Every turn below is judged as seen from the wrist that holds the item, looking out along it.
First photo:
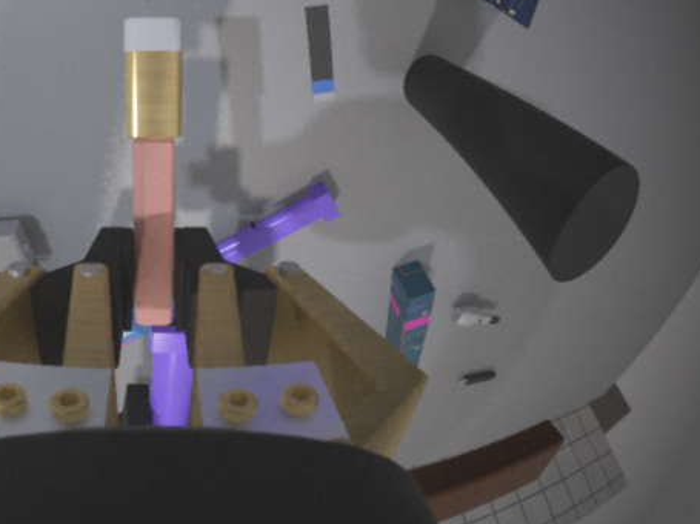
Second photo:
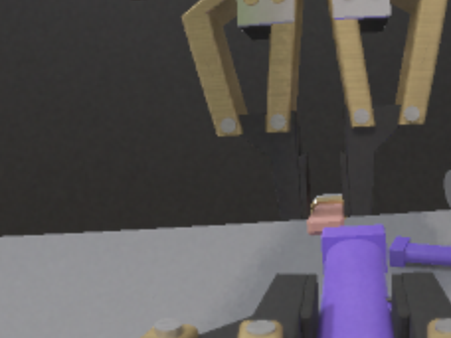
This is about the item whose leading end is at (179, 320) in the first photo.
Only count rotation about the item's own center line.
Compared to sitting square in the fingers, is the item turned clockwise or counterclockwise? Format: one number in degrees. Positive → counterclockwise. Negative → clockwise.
2.8
